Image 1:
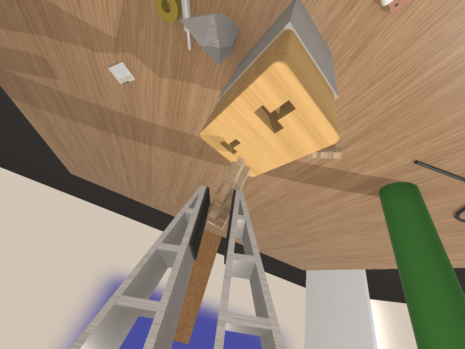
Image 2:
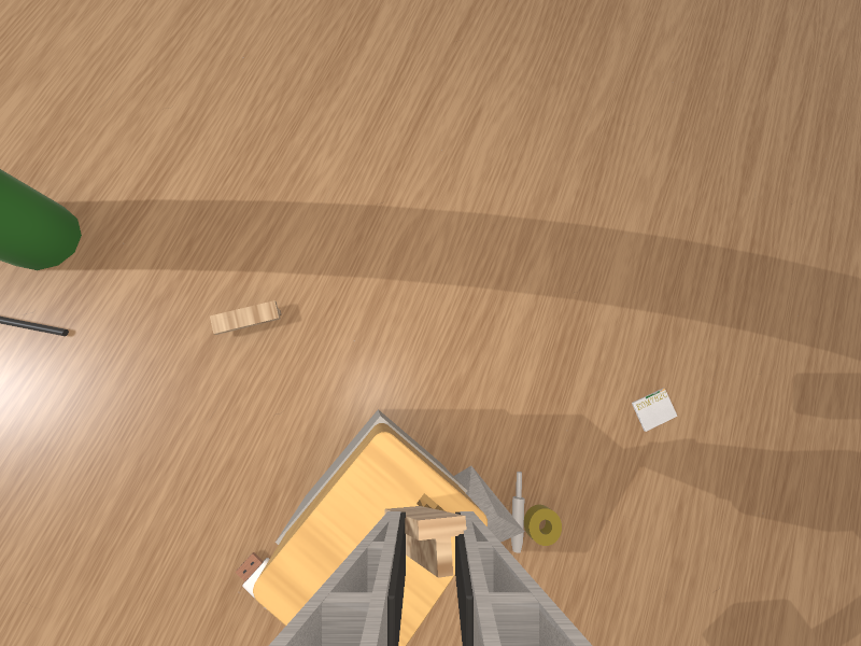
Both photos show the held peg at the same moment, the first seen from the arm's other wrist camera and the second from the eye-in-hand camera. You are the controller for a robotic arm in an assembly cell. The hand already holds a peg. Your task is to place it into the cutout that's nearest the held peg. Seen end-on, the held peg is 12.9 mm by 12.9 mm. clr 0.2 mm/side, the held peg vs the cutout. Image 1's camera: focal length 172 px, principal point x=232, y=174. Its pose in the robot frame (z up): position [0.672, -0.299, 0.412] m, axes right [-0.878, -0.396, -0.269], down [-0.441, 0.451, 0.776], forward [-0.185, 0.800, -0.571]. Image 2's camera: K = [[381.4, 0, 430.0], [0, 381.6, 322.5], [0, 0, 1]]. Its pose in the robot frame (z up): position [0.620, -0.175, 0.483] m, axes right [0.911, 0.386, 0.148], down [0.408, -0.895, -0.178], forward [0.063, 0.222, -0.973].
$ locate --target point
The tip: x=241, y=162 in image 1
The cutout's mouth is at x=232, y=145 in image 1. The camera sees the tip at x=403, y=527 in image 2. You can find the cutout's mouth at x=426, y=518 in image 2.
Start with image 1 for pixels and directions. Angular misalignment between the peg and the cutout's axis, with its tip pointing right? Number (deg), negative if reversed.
6.8

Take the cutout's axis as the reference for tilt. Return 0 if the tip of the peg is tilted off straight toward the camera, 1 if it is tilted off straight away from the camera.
0

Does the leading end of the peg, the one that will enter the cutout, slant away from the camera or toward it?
toward

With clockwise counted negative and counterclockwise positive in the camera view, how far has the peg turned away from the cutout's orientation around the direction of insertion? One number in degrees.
+40.5°

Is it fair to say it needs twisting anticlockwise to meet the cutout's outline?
No

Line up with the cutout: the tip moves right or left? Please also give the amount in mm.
left, 10 mm

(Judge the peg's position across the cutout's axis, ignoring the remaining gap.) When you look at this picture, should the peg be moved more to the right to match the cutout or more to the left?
left

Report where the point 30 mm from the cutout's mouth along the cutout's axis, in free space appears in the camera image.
x=219, y=178

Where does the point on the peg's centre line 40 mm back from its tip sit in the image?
x=214, y=218

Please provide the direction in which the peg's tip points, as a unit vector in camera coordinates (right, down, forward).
[0.42, -0.83, 0.37]

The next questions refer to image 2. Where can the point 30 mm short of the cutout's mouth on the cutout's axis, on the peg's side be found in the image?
x=439, y=549

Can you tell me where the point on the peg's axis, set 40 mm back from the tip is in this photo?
x=439, y=544

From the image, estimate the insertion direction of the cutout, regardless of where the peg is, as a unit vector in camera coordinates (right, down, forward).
[-0.15, 0.18, 0.97]

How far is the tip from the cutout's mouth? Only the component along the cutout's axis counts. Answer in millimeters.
13 mm

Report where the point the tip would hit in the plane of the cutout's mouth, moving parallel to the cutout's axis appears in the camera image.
x=400, y=516

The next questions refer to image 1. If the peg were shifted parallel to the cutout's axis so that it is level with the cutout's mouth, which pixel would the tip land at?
x=245, y=149
